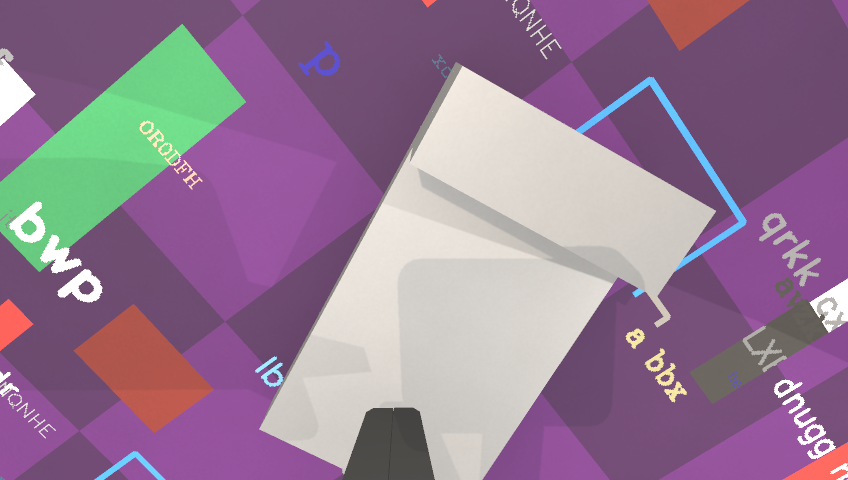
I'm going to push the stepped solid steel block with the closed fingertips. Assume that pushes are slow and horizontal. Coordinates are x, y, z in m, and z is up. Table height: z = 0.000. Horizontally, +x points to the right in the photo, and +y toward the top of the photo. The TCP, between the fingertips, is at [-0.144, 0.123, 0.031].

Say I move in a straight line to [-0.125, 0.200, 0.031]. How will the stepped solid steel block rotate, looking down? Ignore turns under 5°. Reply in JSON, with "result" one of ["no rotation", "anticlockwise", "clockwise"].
{"result": "clockwise"}
